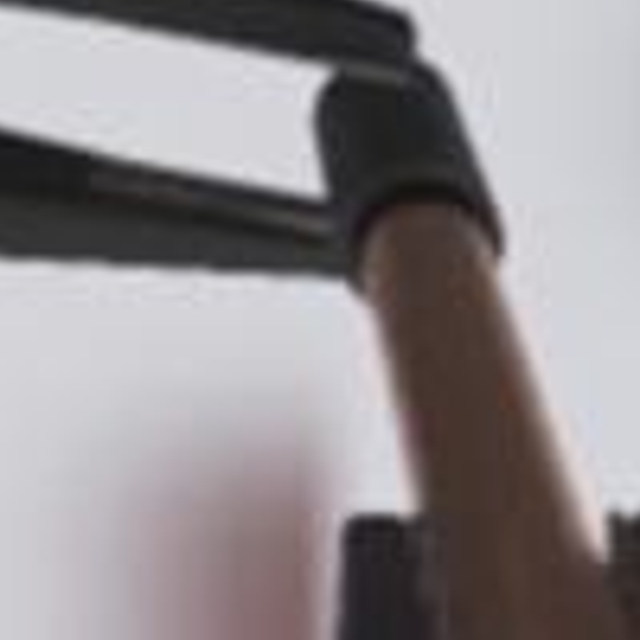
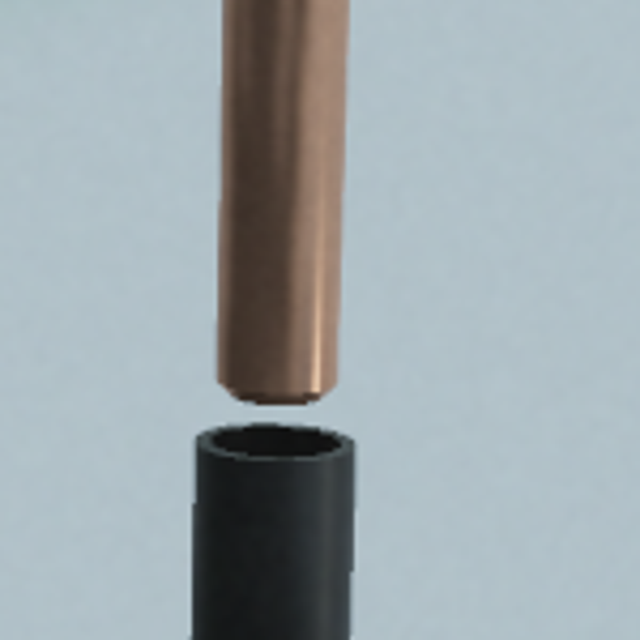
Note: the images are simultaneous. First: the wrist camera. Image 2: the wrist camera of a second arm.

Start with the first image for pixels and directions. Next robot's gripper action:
It's lined up and straight, so push it straight in.
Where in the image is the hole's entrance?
x=420, y=243
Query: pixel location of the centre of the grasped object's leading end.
x=424, y=260
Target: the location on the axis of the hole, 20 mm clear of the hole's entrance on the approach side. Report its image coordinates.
x=446, y=337
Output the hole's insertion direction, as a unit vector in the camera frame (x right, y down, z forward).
[-0.01, -0.24, 0.97]
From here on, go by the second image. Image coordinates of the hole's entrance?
x=275, y=441
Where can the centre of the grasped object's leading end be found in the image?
x=276, y=396
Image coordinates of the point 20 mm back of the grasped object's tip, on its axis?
x=282, y=152
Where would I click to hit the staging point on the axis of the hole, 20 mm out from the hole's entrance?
x=281, y=200
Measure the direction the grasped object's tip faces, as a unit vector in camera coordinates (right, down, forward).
[0.00, 0.98, 0.18]
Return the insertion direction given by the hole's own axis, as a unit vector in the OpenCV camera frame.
[0.00, 0.98, 0.18]
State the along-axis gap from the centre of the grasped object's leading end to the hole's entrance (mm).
3.8
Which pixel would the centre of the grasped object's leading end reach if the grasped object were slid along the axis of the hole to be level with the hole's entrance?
x=275, y=441
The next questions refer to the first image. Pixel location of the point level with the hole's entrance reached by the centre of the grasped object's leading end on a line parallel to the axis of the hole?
x=420, y=243
